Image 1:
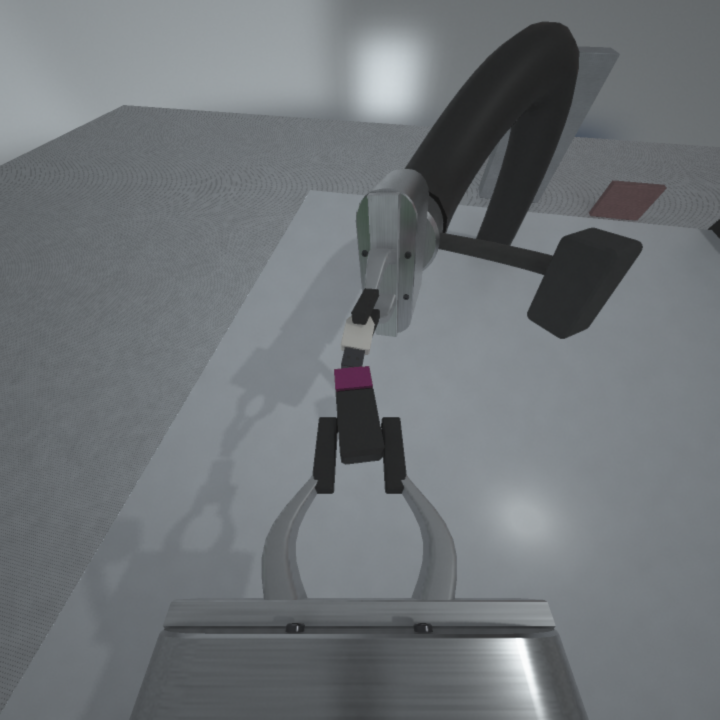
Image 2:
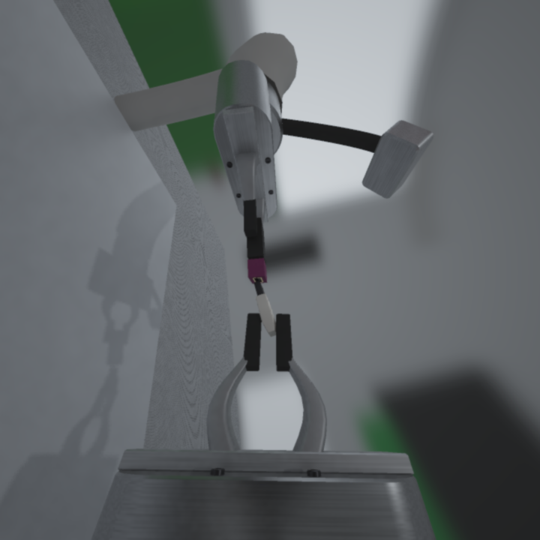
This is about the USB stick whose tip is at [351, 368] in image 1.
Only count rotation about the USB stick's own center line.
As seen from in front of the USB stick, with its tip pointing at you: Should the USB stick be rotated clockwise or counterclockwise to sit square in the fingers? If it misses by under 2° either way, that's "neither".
Counterclockwise
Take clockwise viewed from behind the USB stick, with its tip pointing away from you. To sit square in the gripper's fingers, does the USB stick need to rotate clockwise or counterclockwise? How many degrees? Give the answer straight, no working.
Clockwise, 11°
